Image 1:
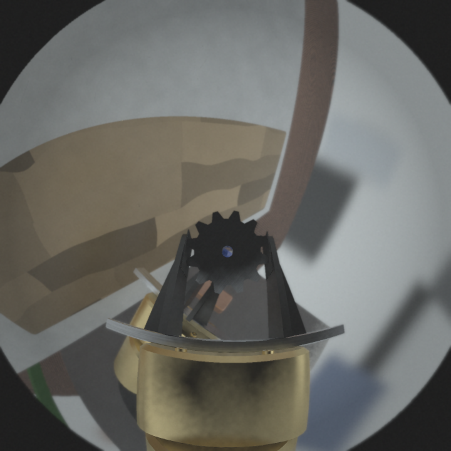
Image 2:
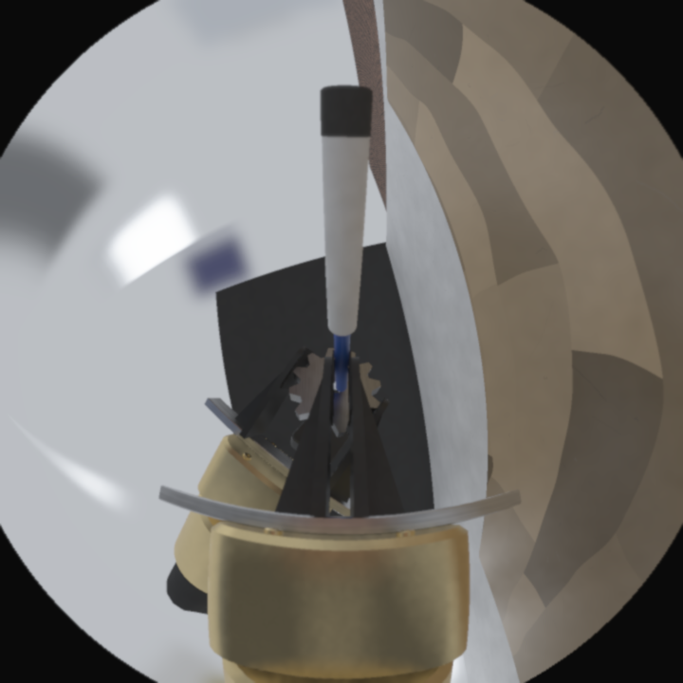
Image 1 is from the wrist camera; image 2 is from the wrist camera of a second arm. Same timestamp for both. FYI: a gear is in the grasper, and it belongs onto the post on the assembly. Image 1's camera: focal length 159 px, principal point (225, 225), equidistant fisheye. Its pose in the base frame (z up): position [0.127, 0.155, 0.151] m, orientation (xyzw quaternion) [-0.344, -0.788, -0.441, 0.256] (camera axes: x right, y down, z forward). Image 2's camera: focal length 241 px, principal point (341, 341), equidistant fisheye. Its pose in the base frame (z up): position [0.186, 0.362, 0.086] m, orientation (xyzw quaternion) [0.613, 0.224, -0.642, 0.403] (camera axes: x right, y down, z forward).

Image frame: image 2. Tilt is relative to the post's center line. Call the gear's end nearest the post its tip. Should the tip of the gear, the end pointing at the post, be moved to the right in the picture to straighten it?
No
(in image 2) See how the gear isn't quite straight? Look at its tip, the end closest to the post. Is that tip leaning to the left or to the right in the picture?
Right
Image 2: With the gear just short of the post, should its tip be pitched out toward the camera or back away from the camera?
Back away from the camera
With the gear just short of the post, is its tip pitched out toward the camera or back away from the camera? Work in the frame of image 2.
Out toward the camera
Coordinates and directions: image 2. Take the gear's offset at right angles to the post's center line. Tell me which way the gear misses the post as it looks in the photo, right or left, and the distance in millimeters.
Left, 3 millimeters
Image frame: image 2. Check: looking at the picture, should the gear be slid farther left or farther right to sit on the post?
Farther right
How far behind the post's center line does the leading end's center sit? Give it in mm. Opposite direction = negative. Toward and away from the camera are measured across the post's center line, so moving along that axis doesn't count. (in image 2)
2
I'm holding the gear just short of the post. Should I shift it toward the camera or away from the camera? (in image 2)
I should shift it toward the camera.
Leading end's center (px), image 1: (227, 252)
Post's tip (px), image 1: (223, 252)
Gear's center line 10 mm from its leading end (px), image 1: (227, 251)
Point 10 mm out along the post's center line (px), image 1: (220, 251)
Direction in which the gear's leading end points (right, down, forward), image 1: [0.01, 0.22, 0.97]
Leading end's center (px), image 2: (336, 387)
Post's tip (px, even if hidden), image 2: (341, 387)
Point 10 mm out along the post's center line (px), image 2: (341, 395)
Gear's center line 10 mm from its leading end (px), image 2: (334, 394)
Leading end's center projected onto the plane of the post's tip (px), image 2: (335, 384)
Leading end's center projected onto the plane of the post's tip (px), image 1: (227, 252)
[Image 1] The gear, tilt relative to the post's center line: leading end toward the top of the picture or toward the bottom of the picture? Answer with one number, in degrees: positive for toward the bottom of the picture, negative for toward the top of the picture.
-1
